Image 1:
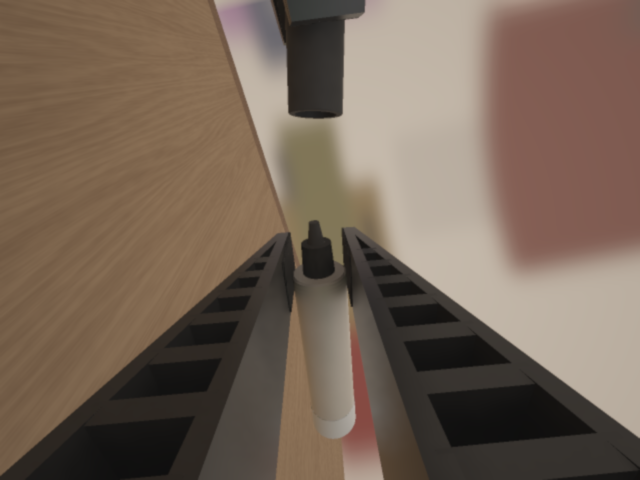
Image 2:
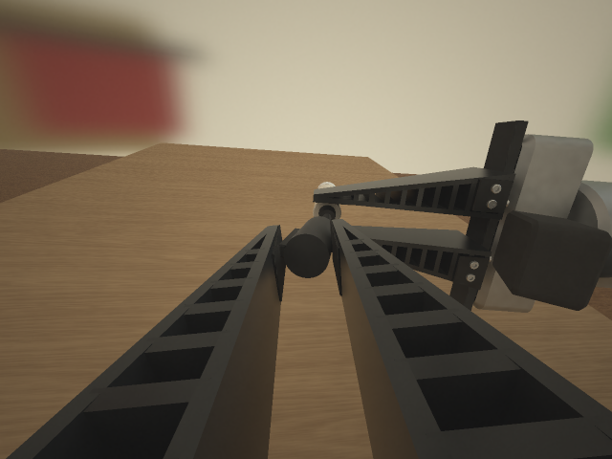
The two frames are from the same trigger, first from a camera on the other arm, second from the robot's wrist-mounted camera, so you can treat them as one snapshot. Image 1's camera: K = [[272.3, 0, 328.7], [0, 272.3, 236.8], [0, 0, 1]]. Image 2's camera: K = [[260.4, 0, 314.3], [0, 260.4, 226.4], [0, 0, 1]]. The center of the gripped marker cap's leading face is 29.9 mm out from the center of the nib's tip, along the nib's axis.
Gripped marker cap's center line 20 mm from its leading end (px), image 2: (312, 245)
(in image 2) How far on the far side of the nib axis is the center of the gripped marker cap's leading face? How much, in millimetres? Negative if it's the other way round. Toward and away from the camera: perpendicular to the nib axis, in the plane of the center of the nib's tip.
-3.6
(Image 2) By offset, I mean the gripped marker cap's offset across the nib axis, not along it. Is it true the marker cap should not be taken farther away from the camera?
No
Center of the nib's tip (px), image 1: (313, 221)
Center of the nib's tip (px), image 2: (327, 221)
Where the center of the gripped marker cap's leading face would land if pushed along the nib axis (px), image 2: (321, 214)
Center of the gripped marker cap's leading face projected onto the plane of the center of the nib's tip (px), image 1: (324, 217)
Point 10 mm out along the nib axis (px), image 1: (310, 189)
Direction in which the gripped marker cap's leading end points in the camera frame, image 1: [-0.01, 0.96, 0.27]
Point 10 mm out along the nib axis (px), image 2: (327, 226)
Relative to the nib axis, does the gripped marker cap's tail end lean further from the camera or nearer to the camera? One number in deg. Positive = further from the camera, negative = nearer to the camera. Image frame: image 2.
-6
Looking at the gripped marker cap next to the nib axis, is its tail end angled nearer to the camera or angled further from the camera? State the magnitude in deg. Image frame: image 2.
6 degrees nearer
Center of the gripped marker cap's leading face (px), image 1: (315, 114)
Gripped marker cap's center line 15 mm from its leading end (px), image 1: (315, 52)
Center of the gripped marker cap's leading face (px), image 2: (319, 232)
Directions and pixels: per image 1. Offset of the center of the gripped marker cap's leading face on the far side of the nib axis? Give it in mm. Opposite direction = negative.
+3.7
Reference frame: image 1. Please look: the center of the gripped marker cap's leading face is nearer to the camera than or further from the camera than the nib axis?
Further
